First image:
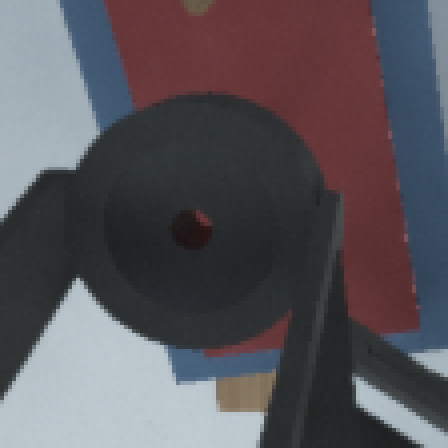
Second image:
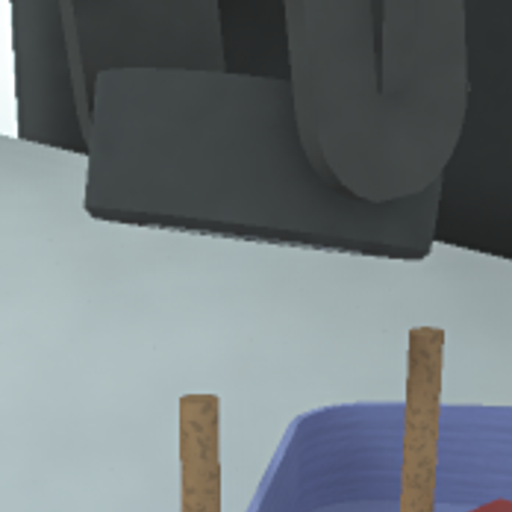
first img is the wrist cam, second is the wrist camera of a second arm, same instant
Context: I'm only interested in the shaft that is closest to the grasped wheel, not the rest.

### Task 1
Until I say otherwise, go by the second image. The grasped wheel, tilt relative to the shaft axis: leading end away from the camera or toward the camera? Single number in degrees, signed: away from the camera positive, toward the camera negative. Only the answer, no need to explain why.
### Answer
-11

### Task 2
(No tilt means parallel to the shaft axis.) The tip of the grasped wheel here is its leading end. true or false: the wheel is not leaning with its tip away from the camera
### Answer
true

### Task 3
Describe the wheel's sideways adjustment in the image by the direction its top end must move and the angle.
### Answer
Left, 8°

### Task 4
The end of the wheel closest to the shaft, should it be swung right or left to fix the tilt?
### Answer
It should be swung right.

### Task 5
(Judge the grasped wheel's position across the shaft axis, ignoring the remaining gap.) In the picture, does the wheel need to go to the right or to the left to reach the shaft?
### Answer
It needs to go to the left.

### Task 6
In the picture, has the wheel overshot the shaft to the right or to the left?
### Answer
It has overshot to the right.

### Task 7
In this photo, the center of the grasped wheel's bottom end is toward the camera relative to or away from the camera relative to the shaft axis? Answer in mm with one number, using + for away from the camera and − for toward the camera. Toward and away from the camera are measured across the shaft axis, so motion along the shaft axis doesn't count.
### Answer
8

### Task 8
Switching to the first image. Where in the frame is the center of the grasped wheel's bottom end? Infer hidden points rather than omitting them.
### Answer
[213, 208]

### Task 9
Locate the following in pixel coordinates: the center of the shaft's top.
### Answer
[250, 226]

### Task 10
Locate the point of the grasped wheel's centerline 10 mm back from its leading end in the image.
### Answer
[195, 226]

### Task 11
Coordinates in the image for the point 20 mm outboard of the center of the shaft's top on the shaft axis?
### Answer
[232, 294]

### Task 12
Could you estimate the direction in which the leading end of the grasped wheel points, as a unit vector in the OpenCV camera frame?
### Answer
[0.04, -0.24, 0.97]

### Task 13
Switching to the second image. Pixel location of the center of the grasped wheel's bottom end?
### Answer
[256, 239]

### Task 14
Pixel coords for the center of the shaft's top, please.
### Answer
[199, 399]

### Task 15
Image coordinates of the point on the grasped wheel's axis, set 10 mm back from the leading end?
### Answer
[271, 122]

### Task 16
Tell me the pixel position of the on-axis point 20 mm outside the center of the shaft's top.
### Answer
[196, 164]

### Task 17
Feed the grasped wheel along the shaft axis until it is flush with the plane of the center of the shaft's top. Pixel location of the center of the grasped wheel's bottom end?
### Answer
[255, 375]

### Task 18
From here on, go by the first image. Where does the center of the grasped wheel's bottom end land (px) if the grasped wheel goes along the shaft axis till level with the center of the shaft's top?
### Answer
[226, 172]

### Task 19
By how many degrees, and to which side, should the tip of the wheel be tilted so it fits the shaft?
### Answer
7° to the left

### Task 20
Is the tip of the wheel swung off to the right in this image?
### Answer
Yes.

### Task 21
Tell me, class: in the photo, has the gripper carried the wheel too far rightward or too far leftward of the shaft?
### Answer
It has carried it too far leftward.

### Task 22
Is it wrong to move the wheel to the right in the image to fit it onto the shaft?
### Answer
No

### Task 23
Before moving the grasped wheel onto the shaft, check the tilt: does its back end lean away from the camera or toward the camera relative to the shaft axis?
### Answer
Toward

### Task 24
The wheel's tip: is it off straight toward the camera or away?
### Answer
Away, by 11°.
